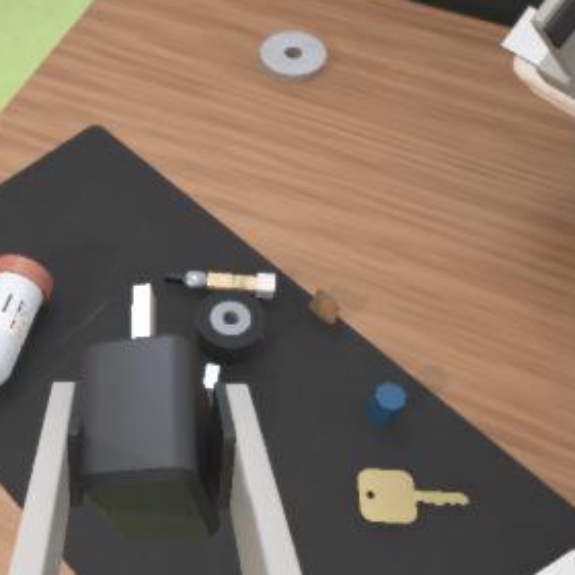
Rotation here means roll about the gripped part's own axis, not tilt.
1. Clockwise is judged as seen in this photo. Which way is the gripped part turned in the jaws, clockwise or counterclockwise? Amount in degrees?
counterclockwise, 13.3°
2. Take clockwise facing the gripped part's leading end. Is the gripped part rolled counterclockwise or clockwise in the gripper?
clockwise
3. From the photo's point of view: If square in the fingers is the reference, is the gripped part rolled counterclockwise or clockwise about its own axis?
counterclockwise
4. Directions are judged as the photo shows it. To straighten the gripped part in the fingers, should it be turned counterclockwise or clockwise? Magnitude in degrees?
clockwise, 13.3°
